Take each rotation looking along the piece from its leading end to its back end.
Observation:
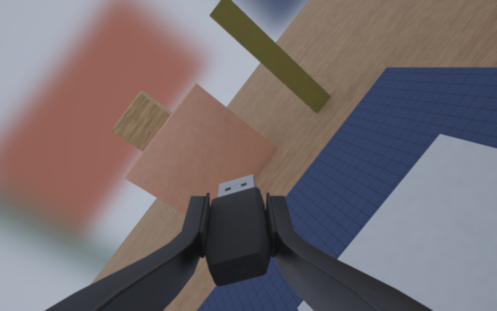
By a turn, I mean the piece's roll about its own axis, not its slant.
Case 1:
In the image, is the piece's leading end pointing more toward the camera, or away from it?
Away
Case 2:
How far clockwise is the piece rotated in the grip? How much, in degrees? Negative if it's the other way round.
18
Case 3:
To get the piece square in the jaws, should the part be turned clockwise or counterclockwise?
Counterclockwise
